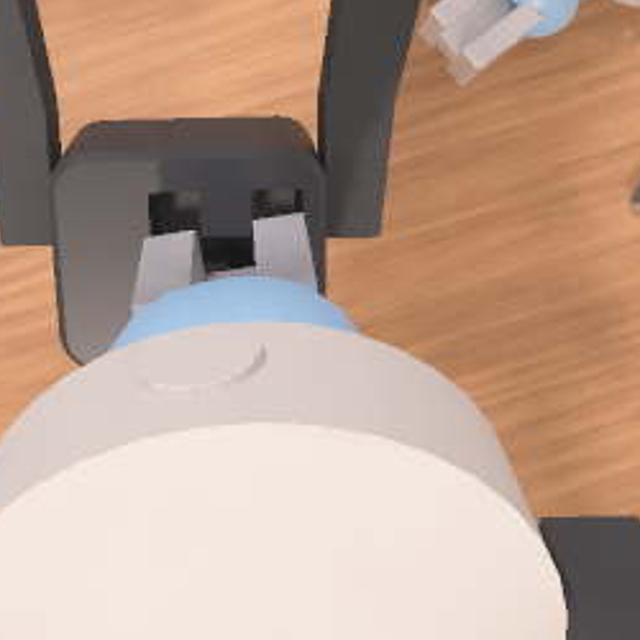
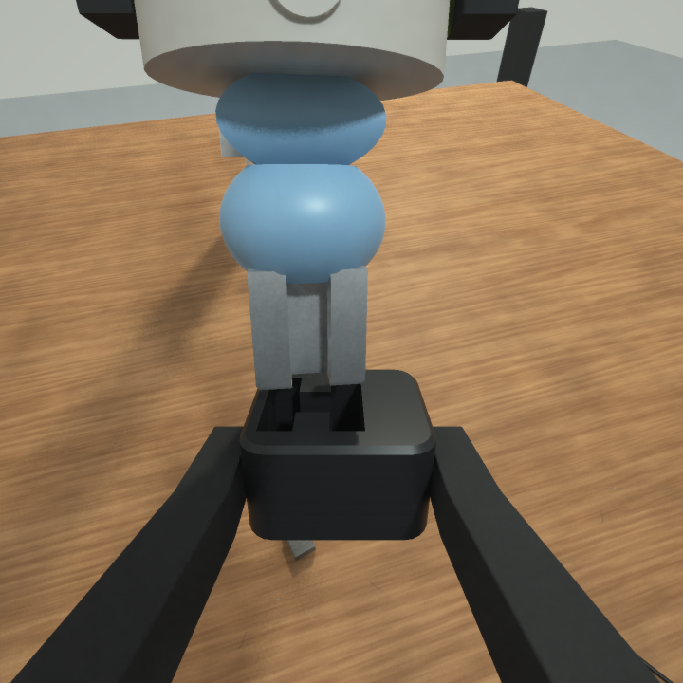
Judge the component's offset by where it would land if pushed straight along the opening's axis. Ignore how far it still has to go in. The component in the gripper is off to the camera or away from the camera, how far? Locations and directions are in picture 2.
Away from the camera, 2.1 mm.
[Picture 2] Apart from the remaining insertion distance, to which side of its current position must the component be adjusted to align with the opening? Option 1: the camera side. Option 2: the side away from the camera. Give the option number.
1
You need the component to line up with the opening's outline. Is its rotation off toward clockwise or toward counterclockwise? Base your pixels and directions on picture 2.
It's off toward counterclockwise.
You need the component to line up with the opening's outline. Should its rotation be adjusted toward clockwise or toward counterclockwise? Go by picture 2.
It should be adjusted toward clockwise.
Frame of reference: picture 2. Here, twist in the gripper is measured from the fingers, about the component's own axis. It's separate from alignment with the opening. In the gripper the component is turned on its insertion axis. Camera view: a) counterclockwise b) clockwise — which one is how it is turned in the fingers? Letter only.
a
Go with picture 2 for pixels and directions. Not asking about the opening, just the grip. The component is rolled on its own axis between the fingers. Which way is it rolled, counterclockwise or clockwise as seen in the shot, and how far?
Counterclockwise, 8°
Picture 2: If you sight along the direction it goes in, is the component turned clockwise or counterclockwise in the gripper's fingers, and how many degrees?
Counterclockwise, 8 degrees
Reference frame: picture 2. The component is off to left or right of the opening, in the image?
Left
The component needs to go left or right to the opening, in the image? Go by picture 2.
Right
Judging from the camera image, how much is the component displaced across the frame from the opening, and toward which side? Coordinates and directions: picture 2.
1.2 mm toward the left
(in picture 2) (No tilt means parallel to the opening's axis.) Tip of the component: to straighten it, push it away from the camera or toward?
Away
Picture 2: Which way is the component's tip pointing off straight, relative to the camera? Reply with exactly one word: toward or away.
toward
